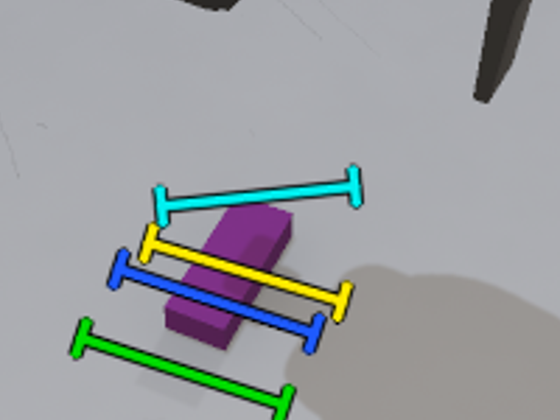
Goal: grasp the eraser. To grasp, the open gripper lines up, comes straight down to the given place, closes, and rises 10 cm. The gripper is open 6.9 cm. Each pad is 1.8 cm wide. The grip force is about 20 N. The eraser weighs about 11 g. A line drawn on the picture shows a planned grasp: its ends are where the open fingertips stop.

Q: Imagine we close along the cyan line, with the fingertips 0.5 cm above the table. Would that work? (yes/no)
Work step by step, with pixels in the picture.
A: Open fingertips: (161, 206) and (354, 186)
Way in: clear.
The fingers overlap it by 0.7 cm from their tips.
They only catch its edge, so the first finger pushes it aside.
Answer: no
